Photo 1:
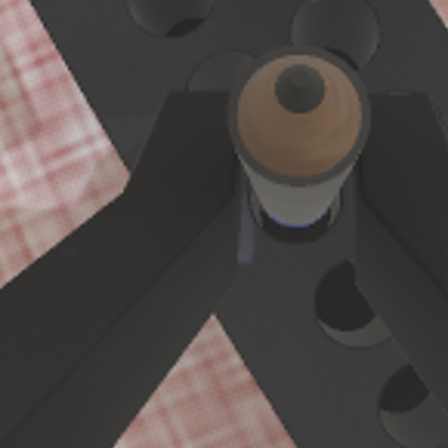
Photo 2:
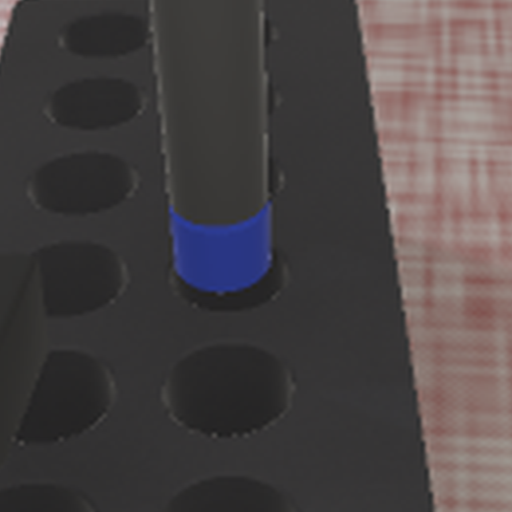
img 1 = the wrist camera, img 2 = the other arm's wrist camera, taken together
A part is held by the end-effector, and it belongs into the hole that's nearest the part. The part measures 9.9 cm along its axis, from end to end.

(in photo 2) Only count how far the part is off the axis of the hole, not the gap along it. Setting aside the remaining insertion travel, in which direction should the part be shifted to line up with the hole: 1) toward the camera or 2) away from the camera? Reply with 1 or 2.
2

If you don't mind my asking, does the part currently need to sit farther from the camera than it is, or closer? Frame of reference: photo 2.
farther

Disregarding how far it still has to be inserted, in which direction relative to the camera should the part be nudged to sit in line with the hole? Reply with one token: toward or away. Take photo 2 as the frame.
away
